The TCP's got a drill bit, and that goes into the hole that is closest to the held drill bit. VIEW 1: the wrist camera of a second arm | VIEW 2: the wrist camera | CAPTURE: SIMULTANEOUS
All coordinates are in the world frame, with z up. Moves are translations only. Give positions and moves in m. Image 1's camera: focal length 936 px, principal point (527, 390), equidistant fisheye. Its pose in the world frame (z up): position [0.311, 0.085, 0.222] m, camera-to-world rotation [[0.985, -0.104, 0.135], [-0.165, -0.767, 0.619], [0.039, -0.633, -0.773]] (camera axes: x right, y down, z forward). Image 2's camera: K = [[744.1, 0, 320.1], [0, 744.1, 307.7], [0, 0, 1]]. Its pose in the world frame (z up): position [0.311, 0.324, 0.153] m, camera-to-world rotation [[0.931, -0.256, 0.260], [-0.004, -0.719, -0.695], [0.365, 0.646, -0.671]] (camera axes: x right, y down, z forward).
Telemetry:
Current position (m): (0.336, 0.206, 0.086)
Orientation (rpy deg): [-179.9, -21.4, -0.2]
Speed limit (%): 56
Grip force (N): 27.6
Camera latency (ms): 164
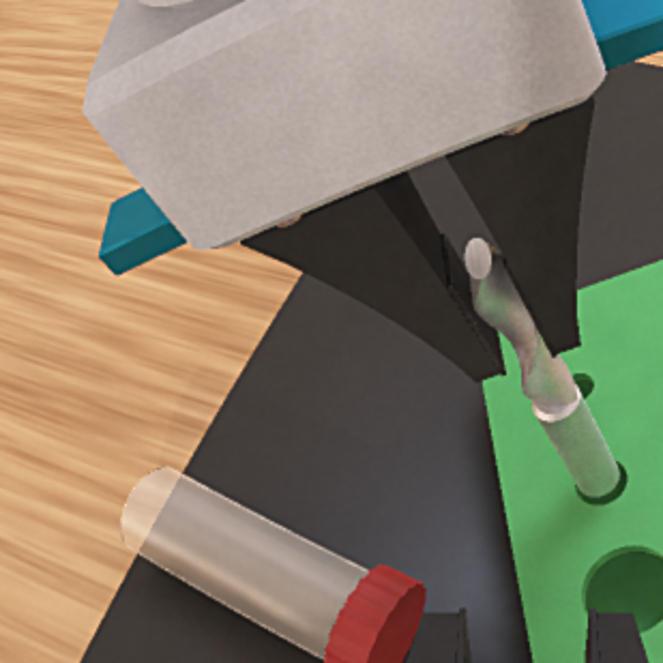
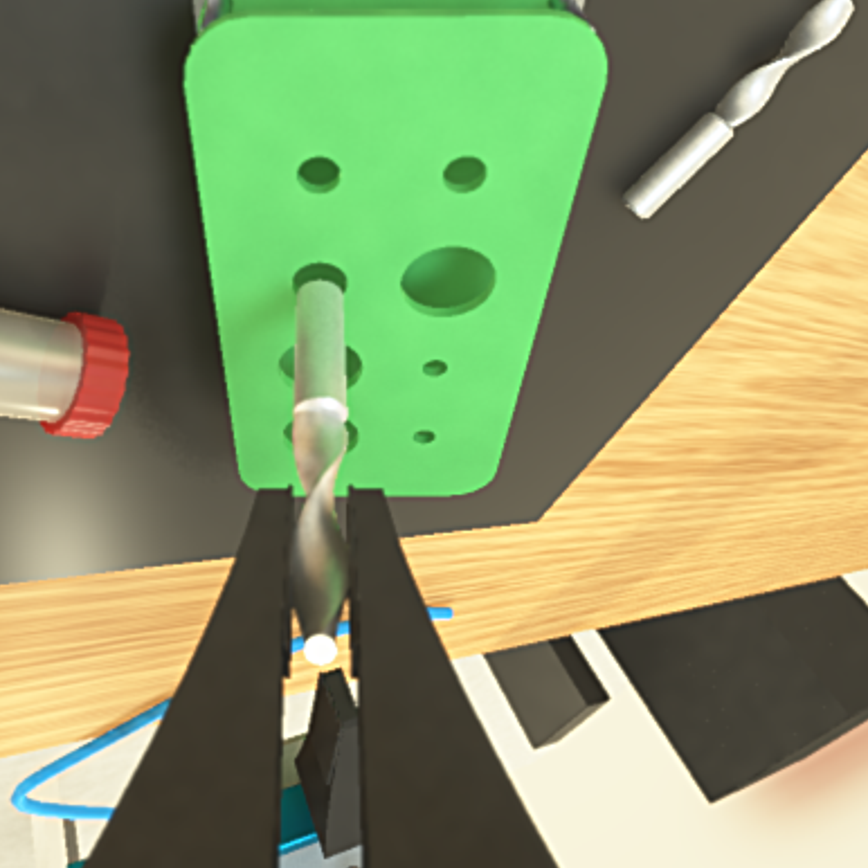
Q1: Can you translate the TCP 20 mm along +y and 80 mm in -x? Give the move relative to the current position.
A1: (-0.080, 0.020, 0.000)
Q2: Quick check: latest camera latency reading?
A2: 164 ms
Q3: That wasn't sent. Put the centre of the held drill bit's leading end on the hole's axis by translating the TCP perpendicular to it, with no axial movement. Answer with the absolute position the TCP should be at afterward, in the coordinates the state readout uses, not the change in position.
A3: (0.336, 0.207, 0.086)
